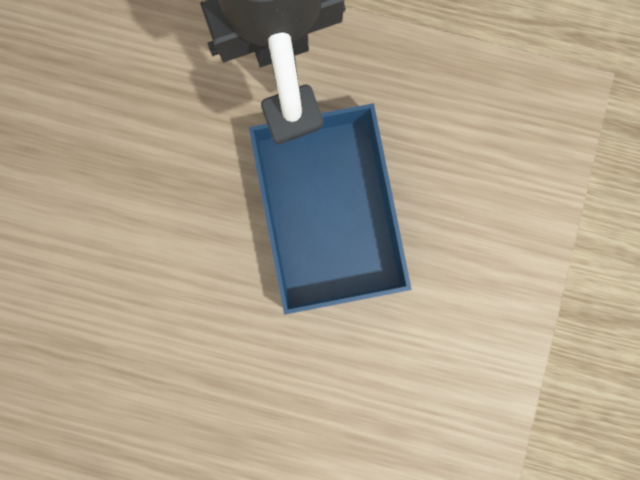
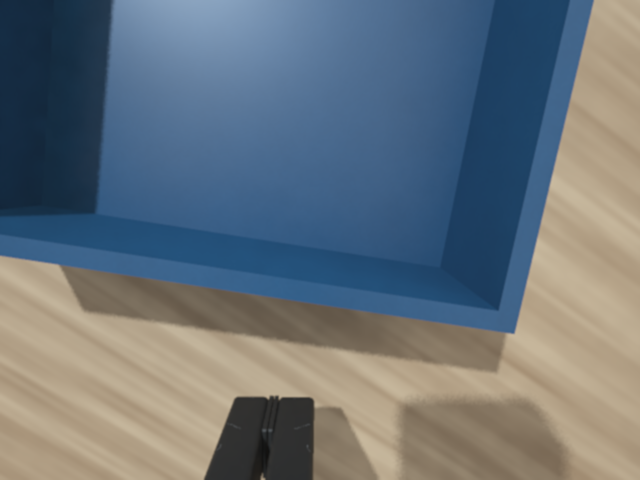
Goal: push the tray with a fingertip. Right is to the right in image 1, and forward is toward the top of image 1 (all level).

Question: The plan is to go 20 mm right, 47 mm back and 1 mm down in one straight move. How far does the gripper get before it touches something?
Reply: About 29 mm
